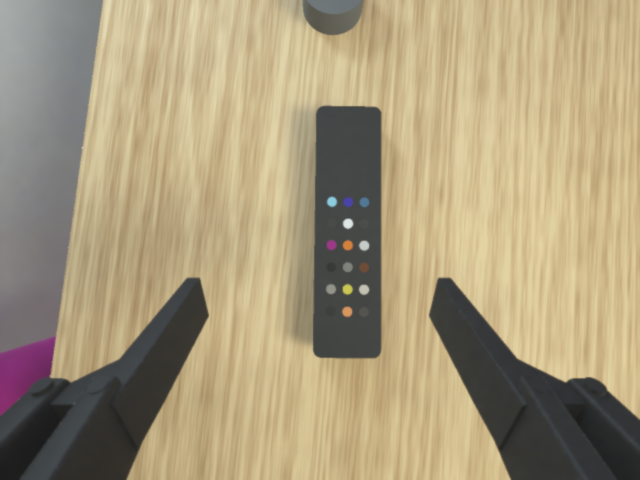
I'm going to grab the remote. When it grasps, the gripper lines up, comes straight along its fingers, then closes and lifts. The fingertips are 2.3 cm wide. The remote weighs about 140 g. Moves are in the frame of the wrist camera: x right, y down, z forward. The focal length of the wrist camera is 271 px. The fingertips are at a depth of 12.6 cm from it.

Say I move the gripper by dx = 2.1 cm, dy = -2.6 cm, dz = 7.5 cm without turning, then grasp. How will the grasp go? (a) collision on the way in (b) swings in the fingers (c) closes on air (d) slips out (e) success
e

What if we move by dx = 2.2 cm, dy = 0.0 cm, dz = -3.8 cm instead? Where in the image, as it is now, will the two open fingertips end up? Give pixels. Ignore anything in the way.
(224, 322) and (550, 322)

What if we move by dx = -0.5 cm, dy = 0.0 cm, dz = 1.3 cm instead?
(205, 292) and (411, 292)

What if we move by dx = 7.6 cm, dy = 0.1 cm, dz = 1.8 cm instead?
(362, 293) and (561, 293)

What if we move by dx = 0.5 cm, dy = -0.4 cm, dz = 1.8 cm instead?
(228, 283) and (428, 283)

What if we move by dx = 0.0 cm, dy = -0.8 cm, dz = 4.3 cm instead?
(234, 270) and (404, 271)

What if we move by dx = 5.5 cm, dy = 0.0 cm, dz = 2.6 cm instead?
(322, 287) and (511, 288)

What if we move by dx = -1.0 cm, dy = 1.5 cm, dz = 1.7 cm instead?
(199, 318) and (400, 318)

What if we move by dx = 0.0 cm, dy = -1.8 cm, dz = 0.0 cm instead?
(204, 259) and (432, 259)
